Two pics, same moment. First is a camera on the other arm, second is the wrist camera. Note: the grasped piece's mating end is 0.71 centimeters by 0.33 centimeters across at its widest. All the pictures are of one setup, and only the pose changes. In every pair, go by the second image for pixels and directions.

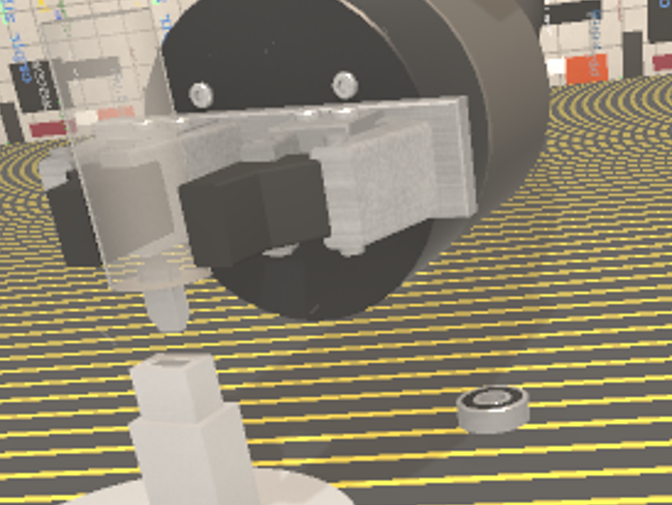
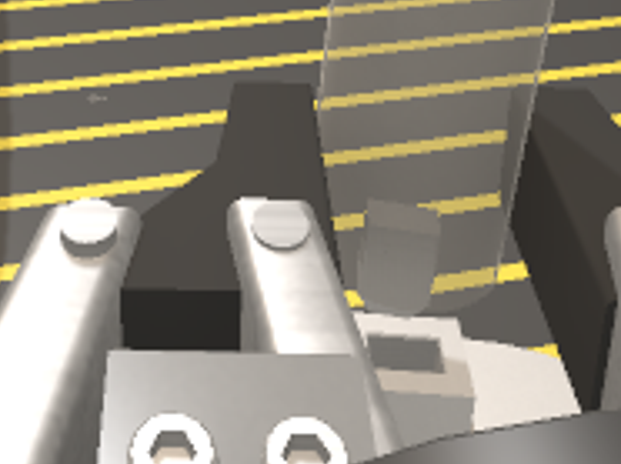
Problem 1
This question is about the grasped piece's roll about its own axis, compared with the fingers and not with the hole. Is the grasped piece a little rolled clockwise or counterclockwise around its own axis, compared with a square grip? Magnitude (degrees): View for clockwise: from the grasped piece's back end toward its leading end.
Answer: 7° clockwise
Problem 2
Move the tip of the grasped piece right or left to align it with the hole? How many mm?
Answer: 2.2 mm right
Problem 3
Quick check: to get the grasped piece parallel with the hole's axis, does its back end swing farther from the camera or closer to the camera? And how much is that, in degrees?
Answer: 1° farther

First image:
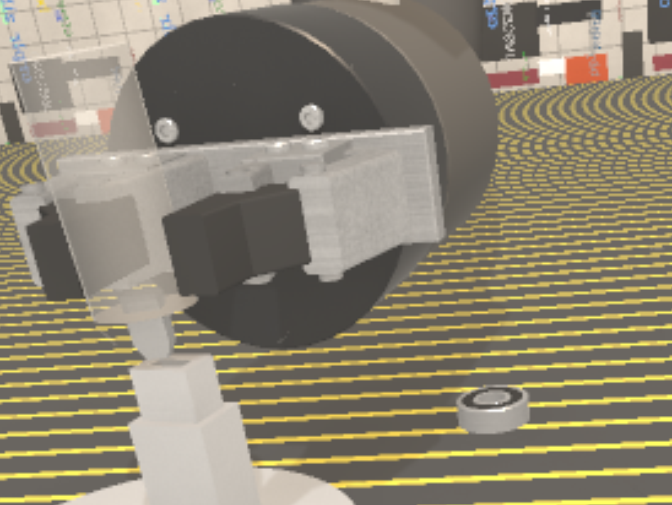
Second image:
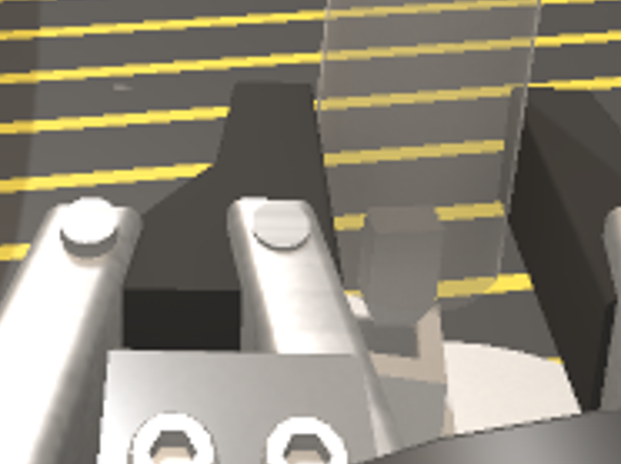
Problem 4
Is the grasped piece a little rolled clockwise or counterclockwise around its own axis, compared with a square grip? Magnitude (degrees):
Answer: 7° counterclockwise
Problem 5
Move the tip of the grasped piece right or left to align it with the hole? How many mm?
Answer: 1.2 mm left
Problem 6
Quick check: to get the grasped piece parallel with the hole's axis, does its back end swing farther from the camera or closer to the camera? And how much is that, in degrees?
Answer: 2° closer

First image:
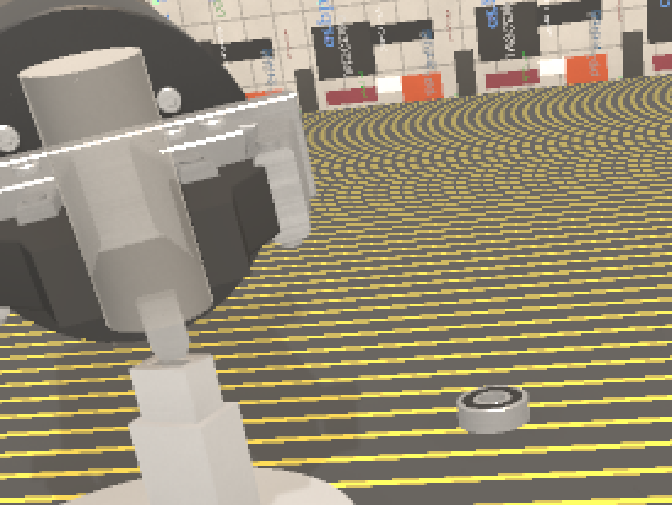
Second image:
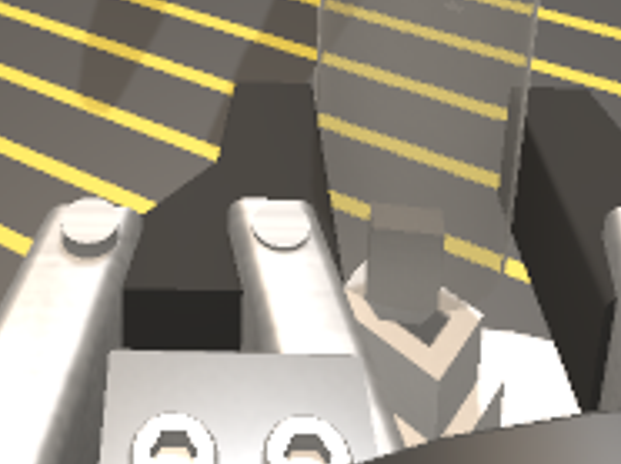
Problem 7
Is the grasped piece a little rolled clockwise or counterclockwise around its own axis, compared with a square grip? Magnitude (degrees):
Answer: 7° clockwise
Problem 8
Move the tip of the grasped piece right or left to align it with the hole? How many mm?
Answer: 0.8 mm right
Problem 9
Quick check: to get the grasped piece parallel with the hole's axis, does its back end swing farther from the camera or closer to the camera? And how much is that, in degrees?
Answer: 7° closer

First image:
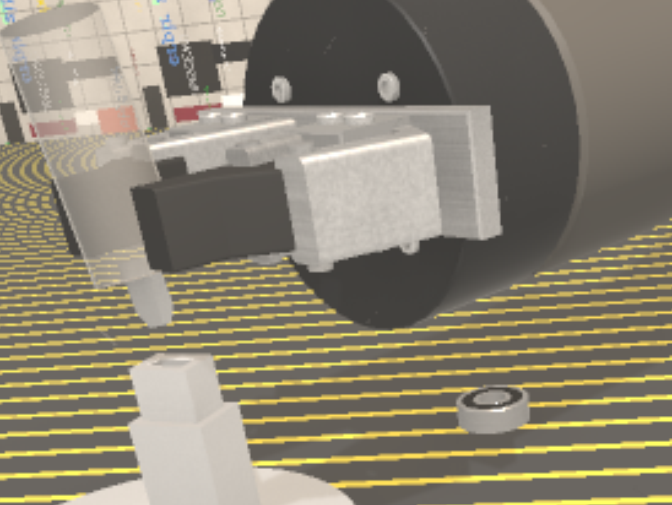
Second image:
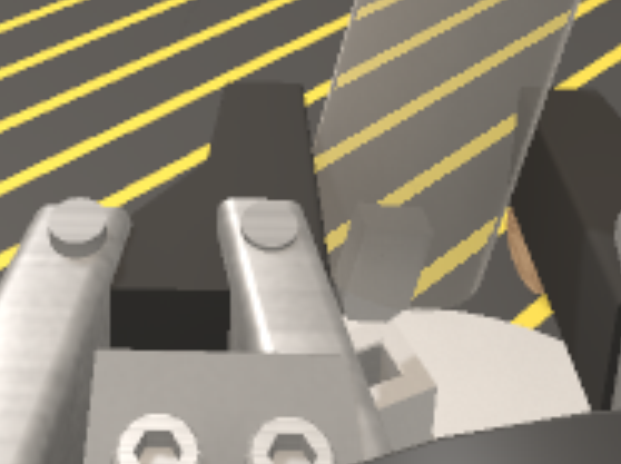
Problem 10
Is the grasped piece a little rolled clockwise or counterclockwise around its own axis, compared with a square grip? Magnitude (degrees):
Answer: 8° counterclockwise
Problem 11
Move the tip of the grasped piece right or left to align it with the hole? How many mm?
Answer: 0.1 mm right
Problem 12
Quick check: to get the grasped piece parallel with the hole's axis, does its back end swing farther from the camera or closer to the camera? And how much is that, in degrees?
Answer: 4° closer

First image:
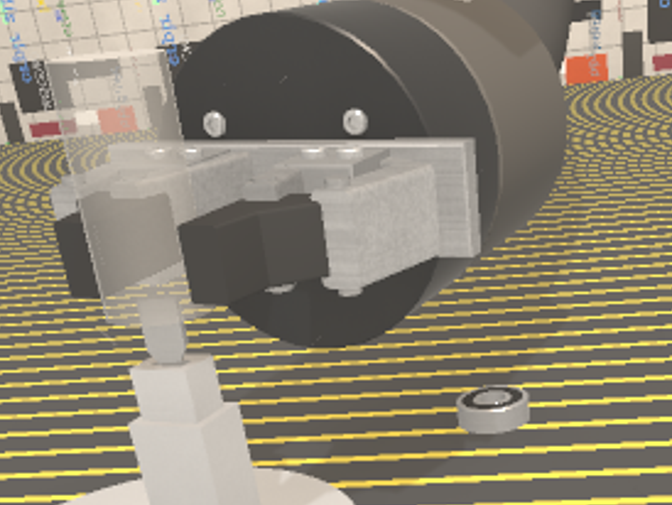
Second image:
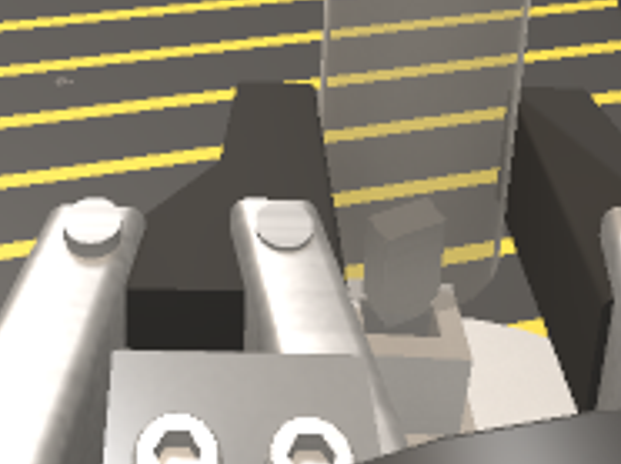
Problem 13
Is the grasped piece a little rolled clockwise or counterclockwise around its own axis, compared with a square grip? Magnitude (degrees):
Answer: 24° counterclockwise
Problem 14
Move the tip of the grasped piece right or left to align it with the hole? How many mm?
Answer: 0.2 mm right
